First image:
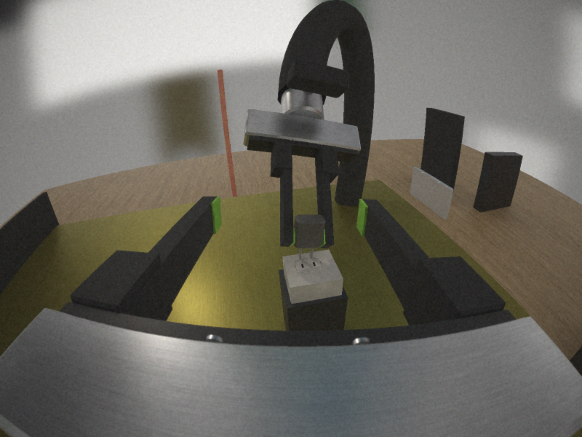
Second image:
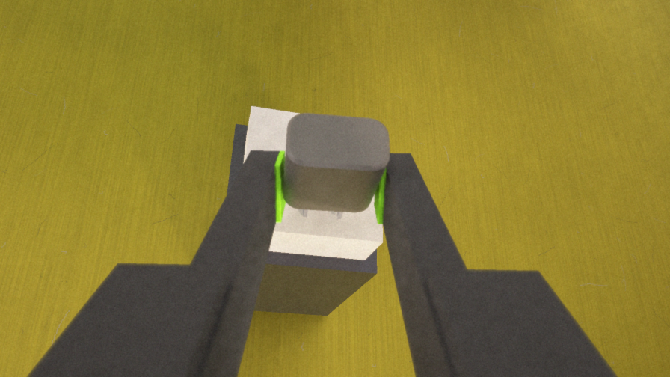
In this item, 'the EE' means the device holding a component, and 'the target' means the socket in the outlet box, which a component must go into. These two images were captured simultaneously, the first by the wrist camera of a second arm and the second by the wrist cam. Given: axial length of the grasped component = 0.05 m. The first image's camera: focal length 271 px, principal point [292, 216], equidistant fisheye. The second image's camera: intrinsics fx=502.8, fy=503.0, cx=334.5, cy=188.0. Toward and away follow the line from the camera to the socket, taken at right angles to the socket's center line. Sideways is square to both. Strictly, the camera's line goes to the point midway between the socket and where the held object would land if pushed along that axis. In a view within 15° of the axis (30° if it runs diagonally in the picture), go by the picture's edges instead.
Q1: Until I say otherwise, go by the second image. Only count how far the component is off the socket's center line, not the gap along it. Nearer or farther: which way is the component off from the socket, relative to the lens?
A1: Nearer
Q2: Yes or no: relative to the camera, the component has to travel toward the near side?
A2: No
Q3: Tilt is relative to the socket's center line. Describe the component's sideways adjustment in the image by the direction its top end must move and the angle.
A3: Right, 7°
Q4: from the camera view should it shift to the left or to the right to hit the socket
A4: to the left
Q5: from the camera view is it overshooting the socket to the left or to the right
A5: to the right
